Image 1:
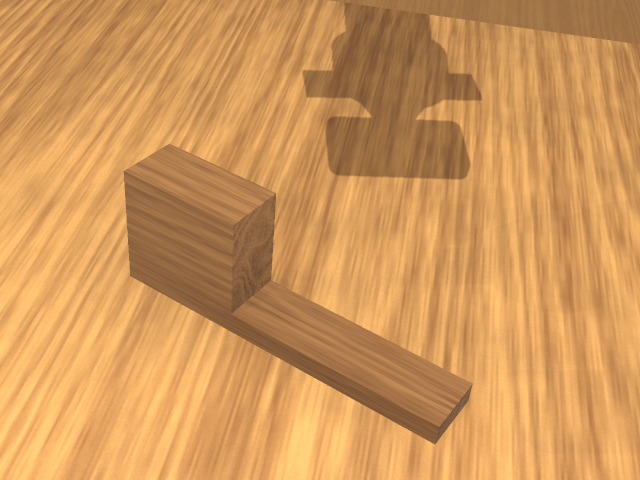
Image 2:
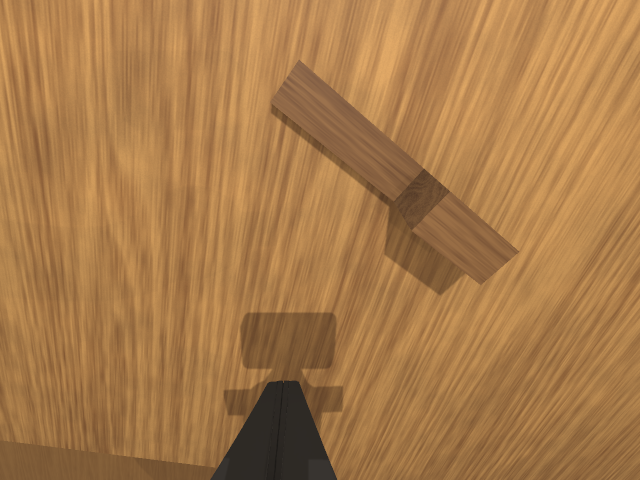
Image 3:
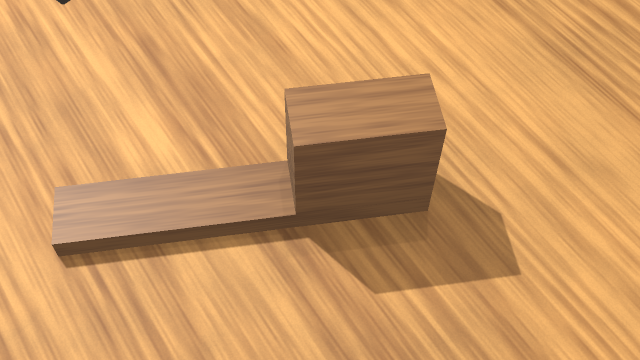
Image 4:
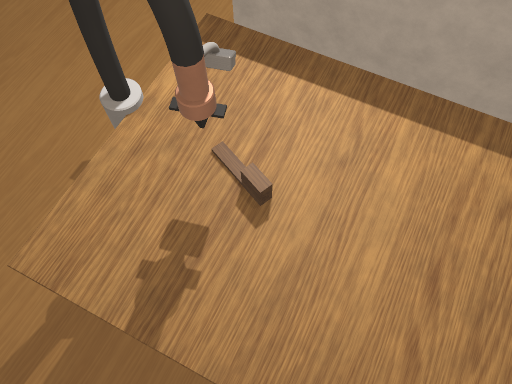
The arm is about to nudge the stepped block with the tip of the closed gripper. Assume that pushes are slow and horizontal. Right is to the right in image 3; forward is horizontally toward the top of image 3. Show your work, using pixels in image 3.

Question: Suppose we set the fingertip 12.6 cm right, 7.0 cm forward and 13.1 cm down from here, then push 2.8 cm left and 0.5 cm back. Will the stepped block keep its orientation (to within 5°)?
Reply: Center of mass: [315, 166]
Path: [487, 122] to [422, 131]
The line of the push goes through the center of mass.
That leaves almost no lever to turn it.
Answer: Yes.
